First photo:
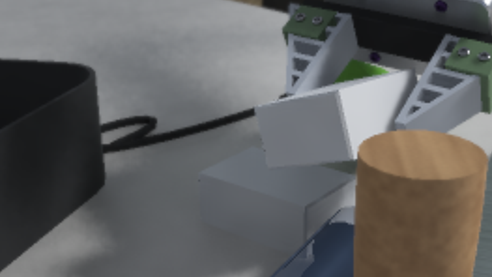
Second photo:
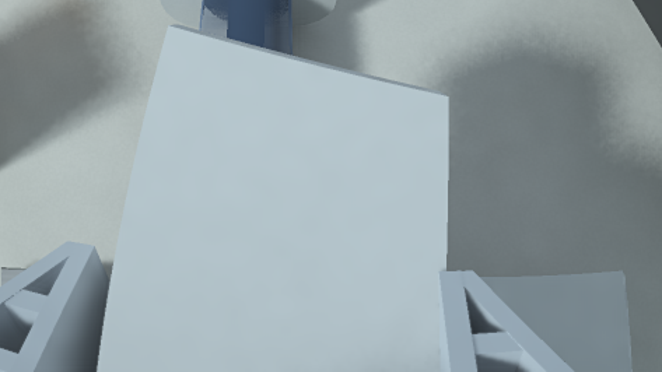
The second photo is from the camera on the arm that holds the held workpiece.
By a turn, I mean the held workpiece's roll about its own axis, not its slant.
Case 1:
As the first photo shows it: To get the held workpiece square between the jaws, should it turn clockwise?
yes

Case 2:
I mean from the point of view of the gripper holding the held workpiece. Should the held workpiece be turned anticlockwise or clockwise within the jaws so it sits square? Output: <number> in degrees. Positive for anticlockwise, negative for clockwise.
23
